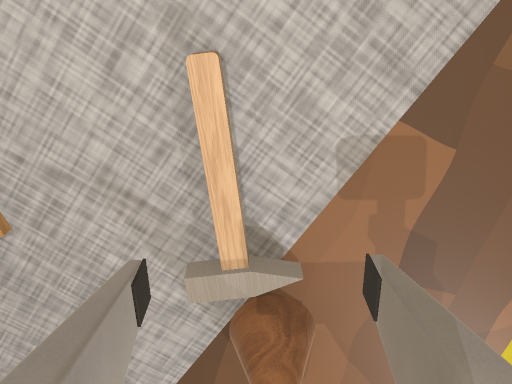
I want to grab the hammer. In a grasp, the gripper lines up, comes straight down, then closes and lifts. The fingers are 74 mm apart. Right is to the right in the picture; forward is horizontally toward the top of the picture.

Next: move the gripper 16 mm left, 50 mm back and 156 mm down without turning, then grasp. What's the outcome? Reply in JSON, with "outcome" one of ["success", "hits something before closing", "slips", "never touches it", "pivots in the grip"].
{"outcome": "success"}

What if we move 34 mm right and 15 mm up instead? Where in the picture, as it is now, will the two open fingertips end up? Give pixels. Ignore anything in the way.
(246, 304) and (482, 298)

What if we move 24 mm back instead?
(155, 334) and (357, 329)
